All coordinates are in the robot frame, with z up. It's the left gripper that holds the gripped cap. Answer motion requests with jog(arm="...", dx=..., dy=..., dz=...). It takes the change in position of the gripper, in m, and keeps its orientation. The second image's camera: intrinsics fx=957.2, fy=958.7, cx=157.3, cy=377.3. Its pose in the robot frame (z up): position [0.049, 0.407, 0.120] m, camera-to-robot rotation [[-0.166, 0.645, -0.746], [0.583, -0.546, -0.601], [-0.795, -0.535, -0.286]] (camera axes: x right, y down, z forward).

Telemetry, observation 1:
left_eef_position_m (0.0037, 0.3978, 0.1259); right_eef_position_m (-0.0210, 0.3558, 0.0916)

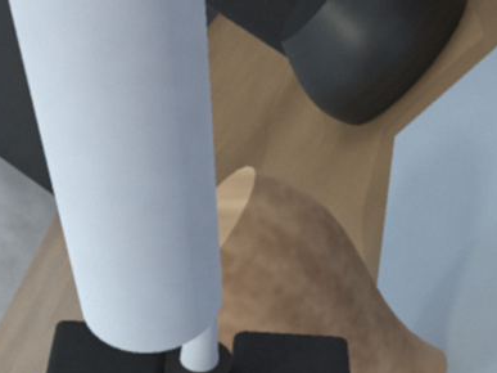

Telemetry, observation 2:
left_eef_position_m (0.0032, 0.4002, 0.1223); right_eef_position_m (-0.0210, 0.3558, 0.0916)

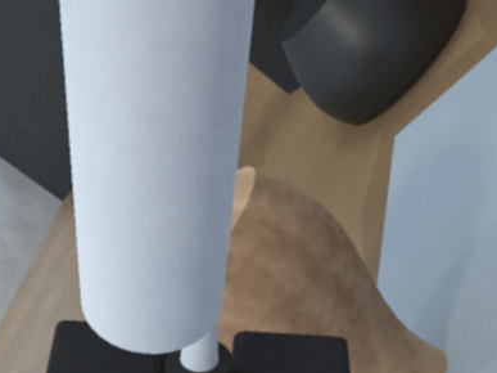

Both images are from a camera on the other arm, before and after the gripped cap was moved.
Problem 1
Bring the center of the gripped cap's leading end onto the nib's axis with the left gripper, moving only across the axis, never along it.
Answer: jog(arm="left", dx=-0.0048, dy=0.0021, dz=-0.0026)
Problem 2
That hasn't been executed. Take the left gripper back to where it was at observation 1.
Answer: jog(arm="left", dx=0.0005, dy=-0.0024, dz=0.0036)
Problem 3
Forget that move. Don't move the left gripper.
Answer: jog(arm="left", dx=0.0000, dy=0.0000, dz=0.0000)
